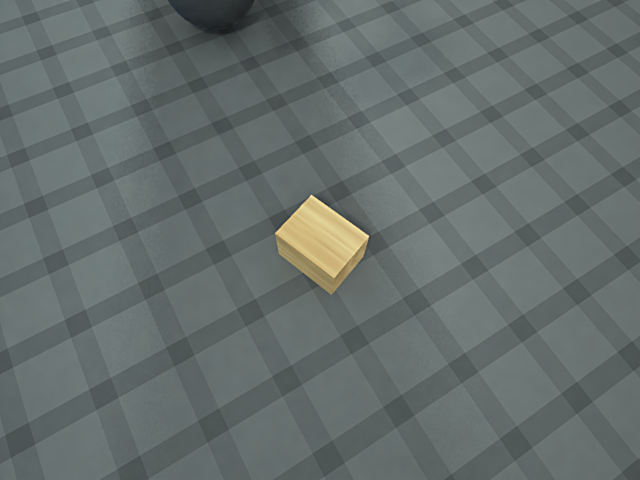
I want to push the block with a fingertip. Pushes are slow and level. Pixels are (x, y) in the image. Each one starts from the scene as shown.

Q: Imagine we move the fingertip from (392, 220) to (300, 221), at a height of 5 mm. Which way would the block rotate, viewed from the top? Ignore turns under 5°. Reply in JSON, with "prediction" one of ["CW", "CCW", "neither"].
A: {"prediction": "CCW"}

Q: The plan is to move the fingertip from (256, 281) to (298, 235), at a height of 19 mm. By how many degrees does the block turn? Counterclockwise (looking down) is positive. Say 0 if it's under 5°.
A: -26

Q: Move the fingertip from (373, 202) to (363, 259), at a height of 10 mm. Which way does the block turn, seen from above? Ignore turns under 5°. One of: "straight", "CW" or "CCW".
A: CW

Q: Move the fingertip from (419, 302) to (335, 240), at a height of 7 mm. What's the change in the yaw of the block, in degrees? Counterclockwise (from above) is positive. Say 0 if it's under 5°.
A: 20

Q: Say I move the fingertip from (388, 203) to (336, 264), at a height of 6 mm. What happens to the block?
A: It slides, and turns clockwise by about 40° (seen from above).

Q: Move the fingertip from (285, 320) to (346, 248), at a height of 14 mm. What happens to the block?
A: It slides, and turns counterclockwise by about 55° (seen from above).

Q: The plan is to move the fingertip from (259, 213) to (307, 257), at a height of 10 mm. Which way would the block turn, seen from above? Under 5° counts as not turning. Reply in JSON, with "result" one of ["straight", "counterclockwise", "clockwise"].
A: {"result": "counterclockwise"}

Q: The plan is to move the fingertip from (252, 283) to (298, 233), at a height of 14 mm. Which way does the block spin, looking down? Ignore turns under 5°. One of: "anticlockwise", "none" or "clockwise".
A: clockwise
